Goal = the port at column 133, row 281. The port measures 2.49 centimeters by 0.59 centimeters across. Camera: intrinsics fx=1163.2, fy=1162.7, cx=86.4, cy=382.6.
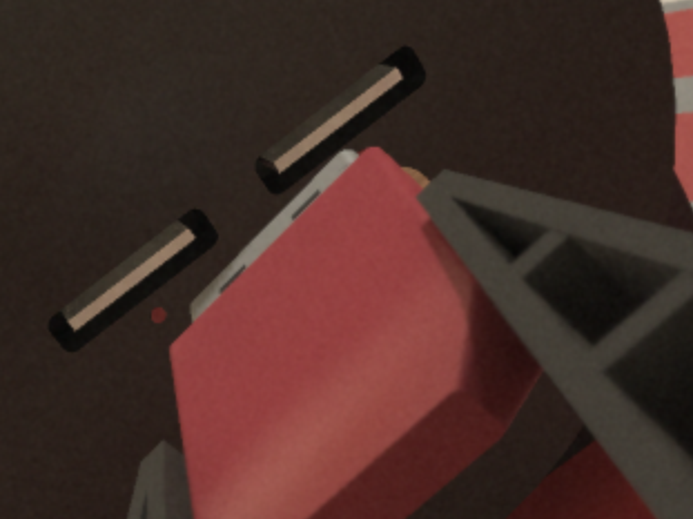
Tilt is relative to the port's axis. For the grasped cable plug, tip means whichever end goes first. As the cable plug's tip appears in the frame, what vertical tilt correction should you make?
Tip tilted down

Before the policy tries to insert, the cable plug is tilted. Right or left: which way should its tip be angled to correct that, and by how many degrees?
Left, 11 degrees

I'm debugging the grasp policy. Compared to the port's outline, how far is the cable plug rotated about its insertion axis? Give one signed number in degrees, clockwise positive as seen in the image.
-14°

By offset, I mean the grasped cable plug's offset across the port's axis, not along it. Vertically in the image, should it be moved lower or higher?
Lower

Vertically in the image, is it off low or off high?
High

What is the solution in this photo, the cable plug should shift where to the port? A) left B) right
A

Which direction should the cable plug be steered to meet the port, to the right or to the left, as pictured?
It should be steered to the left.

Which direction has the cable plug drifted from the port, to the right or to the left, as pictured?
It has drifted to the right.
